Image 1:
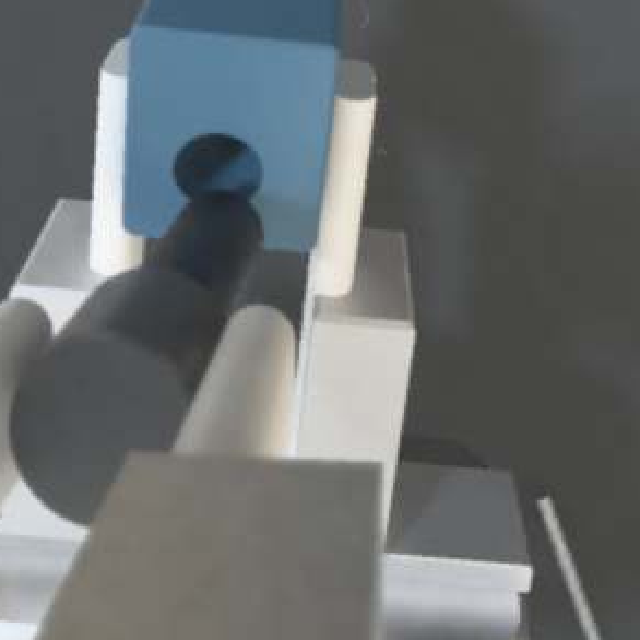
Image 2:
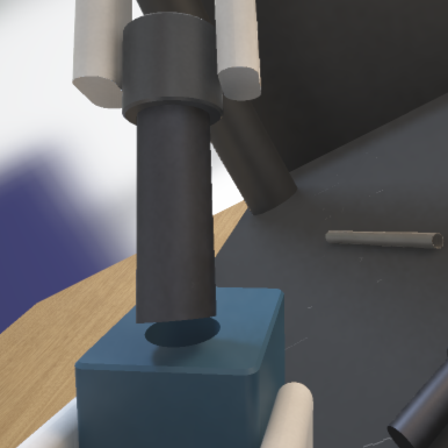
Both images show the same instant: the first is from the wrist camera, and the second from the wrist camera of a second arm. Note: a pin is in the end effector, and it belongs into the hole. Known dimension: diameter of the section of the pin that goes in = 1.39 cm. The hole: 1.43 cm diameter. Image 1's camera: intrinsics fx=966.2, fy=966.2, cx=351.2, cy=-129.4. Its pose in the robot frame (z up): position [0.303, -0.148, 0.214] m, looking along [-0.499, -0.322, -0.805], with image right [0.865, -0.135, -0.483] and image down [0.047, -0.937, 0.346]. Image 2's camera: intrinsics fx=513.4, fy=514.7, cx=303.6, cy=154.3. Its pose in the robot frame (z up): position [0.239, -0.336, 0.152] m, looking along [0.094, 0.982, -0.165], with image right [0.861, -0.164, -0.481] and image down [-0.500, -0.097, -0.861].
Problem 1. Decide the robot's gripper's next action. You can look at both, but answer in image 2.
Swing the pin's back end 21° closer to the camera, pivoting on its tip. Shift the pin 1 mm right and 7 mm farther from the camera. Then guide it straight in.
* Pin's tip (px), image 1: (219, 234)
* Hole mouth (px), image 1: (218, 171)
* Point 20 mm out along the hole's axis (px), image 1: (198, 261)
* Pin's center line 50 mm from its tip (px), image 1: (120, 404)
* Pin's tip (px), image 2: (177, 319)
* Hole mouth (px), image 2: (183, 329)
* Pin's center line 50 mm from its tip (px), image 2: (172, 60)
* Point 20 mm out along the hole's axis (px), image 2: (179, 228)
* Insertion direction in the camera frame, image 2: [0.01, 1.00, 0.10]
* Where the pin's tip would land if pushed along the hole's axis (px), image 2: (178, 348)
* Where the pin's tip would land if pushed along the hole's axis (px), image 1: (223, 211)
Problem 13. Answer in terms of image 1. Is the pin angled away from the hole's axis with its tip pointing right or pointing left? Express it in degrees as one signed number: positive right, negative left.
8
